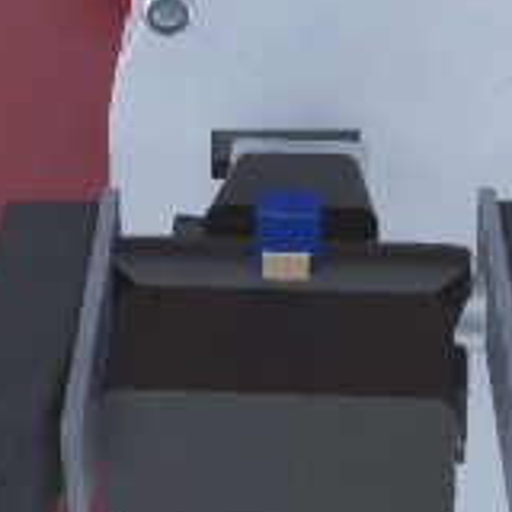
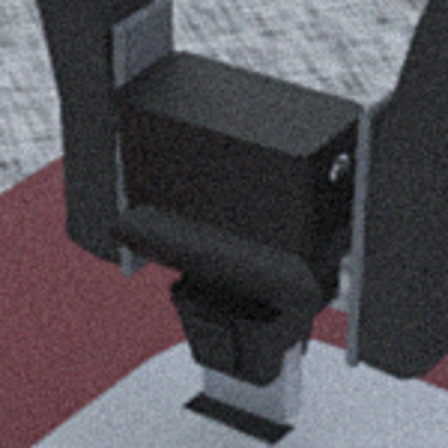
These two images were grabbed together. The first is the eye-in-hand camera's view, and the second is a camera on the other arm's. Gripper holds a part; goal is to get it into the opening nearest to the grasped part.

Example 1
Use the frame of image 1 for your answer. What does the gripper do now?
Tilt the part's tail end 3° right and 4° toward the camera, pivoting on its tip. Move the part 1 mm left and 1 mm away from the camera. Then push it straight in.
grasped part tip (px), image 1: (300, 156)
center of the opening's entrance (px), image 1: (285, 154)
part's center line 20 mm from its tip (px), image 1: (289, 303)
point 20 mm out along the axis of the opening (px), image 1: (283, 284)
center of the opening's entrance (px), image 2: (238, 416)
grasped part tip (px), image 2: (253, 402)
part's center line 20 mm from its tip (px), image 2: (245, 249)
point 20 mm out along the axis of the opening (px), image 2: (243, 262)
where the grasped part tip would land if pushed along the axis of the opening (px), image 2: (252, 417)
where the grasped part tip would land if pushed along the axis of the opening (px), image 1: (300, 145)
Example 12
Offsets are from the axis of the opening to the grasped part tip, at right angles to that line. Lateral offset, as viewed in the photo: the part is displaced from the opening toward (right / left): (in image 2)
Right
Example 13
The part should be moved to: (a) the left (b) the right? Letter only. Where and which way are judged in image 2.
a
